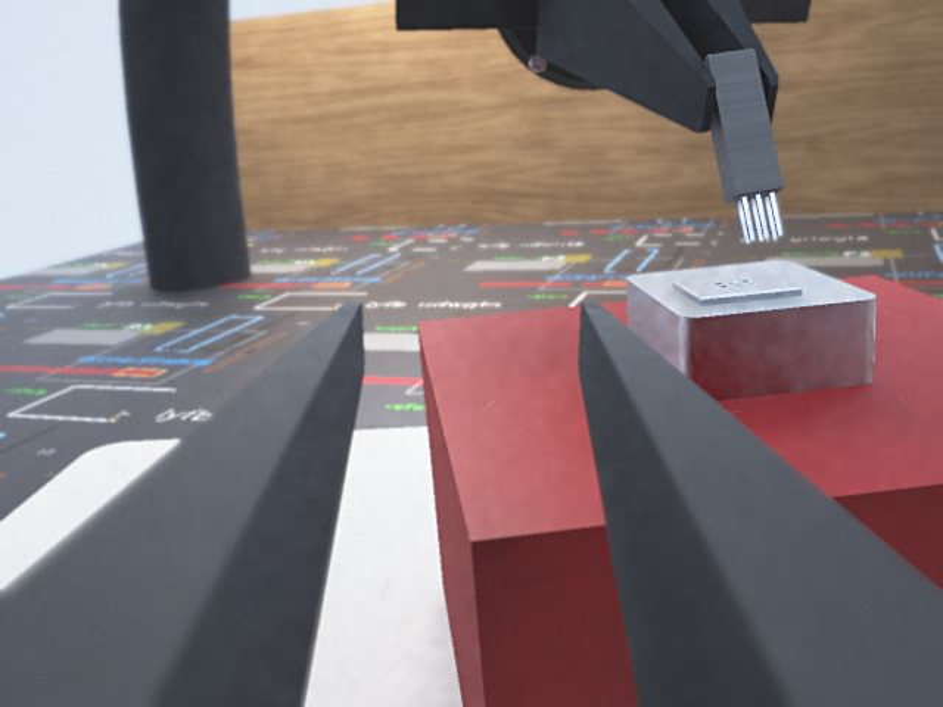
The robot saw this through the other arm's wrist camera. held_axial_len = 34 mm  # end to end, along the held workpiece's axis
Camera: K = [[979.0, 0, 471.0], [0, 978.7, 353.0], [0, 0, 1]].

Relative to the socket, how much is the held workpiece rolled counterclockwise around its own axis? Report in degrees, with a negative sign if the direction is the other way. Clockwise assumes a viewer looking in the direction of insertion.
0
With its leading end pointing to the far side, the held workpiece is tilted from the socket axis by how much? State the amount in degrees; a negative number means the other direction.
-19
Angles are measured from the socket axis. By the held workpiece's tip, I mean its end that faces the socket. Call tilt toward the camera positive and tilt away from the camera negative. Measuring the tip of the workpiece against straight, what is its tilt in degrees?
+19°
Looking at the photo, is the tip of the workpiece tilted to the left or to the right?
To the right.
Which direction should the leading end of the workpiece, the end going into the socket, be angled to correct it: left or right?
left
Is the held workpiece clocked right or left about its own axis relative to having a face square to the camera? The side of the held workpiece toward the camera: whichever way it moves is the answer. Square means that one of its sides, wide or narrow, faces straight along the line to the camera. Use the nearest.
Right
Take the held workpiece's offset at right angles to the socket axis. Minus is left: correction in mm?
-5 mm
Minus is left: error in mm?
5 mm
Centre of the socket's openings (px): (735, 283)
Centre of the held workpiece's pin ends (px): (763, 239)
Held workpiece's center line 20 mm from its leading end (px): (740, 131)
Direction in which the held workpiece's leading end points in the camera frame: [0.17, 0.98, -0.09]
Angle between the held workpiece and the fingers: 51 deg
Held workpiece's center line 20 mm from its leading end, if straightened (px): (763, 124)
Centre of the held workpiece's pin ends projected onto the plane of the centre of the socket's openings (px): (763, 283)
